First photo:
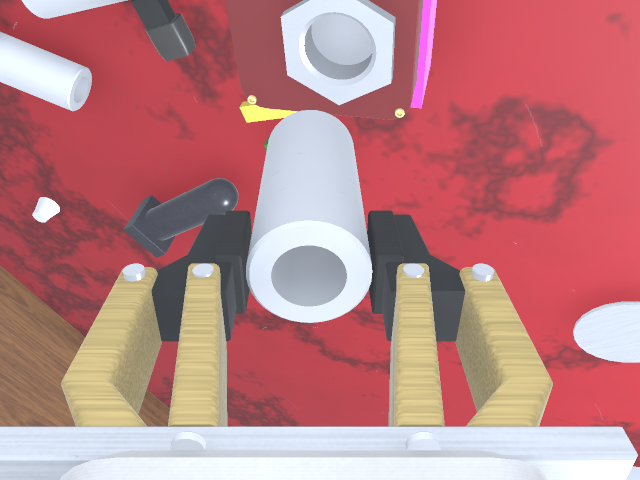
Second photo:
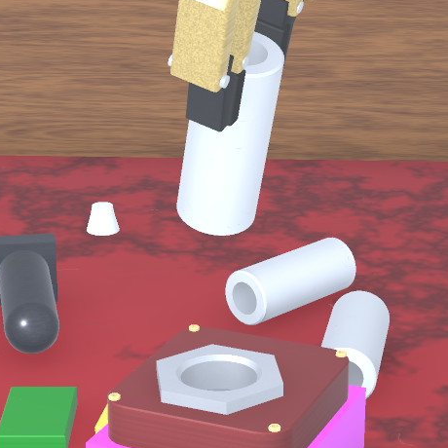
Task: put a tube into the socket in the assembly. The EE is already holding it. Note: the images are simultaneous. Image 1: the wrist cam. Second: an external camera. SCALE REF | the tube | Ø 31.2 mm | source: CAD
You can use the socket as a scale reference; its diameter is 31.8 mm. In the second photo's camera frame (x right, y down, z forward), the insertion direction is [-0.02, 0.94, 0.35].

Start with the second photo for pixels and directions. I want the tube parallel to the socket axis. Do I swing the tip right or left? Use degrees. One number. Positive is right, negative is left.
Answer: 7

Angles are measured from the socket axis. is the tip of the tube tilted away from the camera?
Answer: yes

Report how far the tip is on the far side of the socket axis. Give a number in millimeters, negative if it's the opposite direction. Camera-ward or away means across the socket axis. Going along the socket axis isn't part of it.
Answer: -7.1
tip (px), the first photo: [310, 151]
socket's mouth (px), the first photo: [337, 50]
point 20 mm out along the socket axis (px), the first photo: [326, 74]
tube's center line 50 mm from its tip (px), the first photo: [309, 223]
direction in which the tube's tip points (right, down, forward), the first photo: [0.00, -0.54, 0.84]
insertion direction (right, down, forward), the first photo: [0.25, -0.73, 0.64]
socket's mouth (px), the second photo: [219, 372]
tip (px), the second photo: [216, 209]
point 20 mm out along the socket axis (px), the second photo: [219, 327]
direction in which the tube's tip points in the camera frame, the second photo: [-0.17, 0.76, 0.63]
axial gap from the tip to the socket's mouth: 73.8 mm
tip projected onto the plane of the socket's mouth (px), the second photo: [216, 379]
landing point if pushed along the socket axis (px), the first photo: [352, 48]

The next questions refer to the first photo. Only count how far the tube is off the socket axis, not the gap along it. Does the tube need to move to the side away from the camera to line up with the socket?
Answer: Yes

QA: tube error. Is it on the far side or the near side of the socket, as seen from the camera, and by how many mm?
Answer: Near side, 4.3 mm
